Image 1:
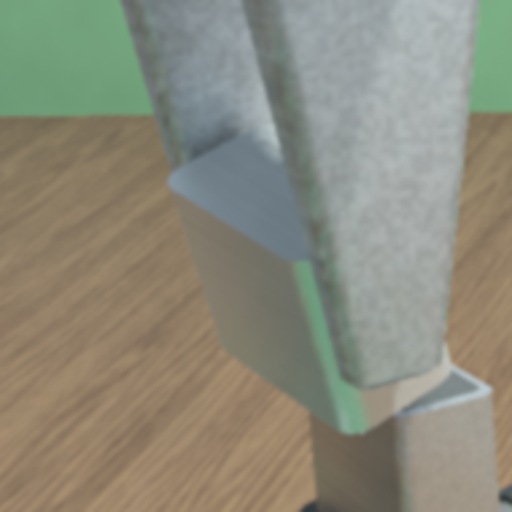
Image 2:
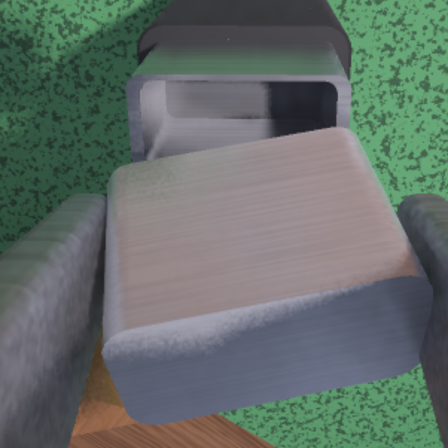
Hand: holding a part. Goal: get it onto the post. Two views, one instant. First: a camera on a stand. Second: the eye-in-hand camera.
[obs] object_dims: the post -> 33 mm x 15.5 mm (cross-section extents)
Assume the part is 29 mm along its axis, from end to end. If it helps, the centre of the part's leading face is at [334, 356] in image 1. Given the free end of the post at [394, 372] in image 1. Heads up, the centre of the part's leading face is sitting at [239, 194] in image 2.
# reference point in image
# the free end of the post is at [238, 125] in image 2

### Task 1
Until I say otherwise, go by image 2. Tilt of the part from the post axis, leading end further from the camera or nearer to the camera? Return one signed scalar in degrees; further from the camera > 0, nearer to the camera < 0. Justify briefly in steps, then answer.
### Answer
If it were straight, the part would be seen about 26° from end-on
It's seen about 41° from end-on
Its rear end leans 41 - 26 = 15° further from the camera, so its leading end points nearer to the camera
Final answer: -15

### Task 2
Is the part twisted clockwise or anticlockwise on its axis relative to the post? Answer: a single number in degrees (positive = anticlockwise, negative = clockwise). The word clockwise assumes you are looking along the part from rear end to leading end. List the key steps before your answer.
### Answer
Across its leading end, its midline runs from [117, 217] to [358, 172]
Matched to the post, that would run from [115, 206] to [358, 184]
So it's rolled about 7° anticlockwise
Final answer: +7

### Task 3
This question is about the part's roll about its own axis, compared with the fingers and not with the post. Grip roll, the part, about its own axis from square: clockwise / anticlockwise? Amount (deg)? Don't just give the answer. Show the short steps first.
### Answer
Across its leading end, its midline runs from [117, 217] to [358, 172]
Square in the fingers, that would run from [115, 207] to [358, 182]
So it's rolled about 6° anticlockwise
Final answer: Anticlockwise, 6°

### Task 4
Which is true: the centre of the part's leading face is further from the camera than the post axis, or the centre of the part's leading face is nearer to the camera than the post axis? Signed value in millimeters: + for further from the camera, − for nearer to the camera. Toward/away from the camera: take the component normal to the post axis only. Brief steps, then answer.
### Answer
Image 2: leading end at [239, 194], post at [238, 125]
Image 1: leading end at [334, 356], post at [394, 372]
Let g be the gap along the axis, d the offset away from image 2's camera, and s the offset to the right in image 2
s ≈ 1.2 mm
In image 2 it looks 10.2 mm out along the axis: 0.33 g + 0.94 d - 0.02 s = 10.2
In image 1 it looks 3.1 mm out along the axis: 0.94 g - 0.11 d - 0.33 s = 3.1
Solving: g = 4.8 mm, d = 9.2 mm
Final answer: +9.2

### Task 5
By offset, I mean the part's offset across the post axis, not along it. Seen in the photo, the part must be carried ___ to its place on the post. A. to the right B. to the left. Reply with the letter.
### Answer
B

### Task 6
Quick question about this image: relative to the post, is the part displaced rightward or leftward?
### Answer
It's displaced rightward.

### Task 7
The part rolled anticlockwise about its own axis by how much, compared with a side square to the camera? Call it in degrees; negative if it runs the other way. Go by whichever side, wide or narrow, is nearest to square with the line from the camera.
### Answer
-3
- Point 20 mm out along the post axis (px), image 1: [384, 239]
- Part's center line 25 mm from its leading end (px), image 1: [291, 210]
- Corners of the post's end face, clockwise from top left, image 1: [298, 353], [392, 329], [497, 391], [398, 419]
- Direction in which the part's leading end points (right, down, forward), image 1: [0.15, 0.86, 0.48]
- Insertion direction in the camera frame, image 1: [0.04, 0.98, 0.21]
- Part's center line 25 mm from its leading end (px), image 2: [269, 330]
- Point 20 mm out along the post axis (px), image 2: [232, 179]
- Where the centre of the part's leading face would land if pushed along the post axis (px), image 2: [240, 181]
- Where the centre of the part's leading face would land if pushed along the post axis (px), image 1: [337, 388]
